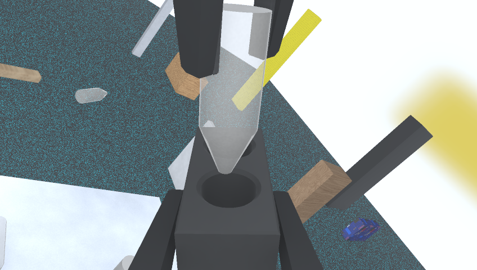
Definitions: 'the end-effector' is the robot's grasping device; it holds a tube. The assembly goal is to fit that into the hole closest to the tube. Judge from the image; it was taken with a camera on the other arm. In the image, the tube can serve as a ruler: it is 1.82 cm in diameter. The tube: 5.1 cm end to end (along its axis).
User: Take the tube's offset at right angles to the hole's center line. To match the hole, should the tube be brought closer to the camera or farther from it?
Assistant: Closer
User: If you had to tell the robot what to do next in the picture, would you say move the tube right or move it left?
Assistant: I'd say move it right.
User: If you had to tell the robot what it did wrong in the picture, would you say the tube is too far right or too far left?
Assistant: I'd say it's too far left.
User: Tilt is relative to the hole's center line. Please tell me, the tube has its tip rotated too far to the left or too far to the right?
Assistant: Too far to the left.
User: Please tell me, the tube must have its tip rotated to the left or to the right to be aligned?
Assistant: To the right.
